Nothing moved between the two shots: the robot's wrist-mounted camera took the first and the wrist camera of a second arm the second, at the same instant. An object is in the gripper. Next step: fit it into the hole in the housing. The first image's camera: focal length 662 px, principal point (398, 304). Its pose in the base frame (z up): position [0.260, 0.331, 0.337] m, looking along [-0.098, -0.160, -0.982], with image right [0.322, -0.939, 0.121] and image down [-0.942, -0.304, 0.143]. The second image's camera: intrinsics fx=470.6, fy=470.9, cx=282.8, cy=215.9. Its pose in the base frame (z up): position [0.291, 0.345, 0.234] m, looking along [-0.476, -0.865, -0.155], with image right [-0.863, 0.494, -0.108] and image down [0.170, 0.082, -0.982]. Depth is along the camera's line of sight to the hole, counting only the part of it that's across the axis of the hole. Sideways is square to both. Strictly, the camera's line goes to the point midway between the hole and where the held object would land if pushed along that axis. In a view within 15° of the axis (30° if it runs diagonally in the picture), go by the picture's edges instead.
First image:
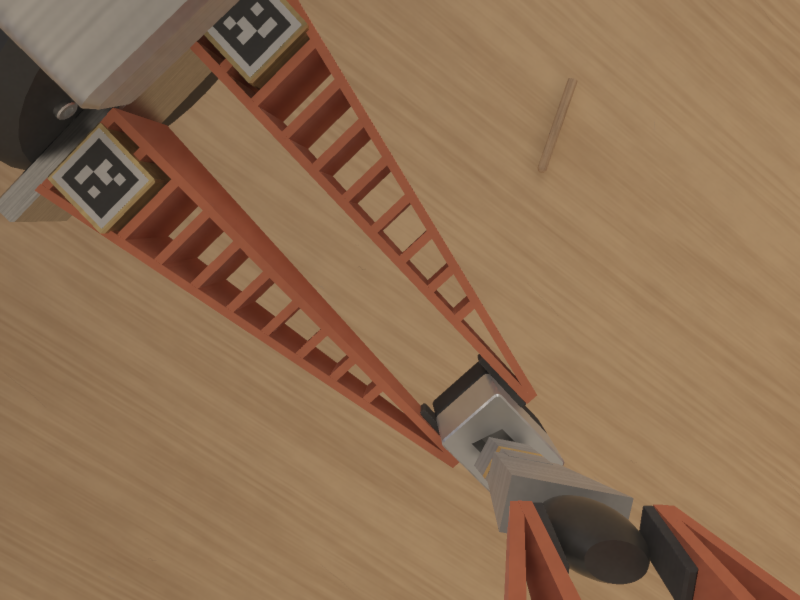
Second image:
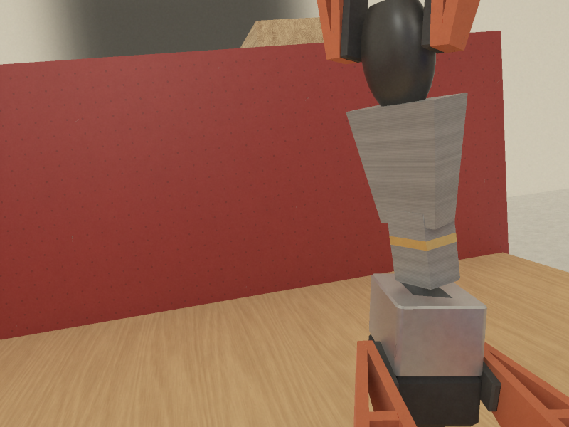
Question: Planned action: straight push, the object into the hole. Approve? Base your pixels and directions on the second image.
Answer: Not yet. Swing the object's back end 9° right and 8° away from the camera, pivoting on its leading end. Turn it 33° clockwise, as seen from its back end. Move the object 0.6 mm away from the camera. Then slide it straight in.

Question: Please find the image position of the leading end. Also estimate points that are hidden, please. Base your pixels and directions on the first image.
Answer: (504, 455)

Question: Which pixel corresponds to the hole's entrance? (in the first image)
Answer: (503, 453)

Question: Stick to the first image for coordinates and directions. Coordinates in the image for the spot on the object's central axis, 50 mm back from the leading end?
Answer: (604, 550)

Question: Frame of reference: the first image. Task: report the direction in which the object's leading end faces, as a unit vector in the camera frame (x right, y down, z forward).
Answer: [-0.12, -0.04, 0.99]

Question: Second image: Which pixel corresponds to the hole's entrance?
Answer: (423, 287)

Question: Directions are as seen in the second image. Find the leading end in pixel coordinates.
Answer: (423, 279)

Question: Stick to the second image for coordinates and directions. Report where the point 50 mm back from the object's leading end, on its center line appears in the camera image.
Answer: (393, 24)

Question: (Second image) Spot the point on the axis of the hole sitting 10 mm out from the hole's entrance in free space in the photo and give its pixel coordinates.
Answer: (425, 240)

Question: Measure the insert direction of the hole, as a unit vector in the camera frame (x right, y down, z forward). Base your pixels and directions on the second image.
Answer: [-0.01, 0.99, 0.14]

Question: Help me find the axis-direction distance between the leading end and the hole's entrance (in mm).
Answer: 1.9 mm

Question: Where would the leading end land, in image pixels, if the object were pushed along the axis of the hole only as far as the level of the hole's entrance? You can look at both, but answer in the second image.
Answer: (422, 288)

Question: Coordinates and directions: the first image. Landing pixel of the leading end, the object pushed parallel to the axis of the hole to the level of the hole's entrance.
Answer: (503, 451)
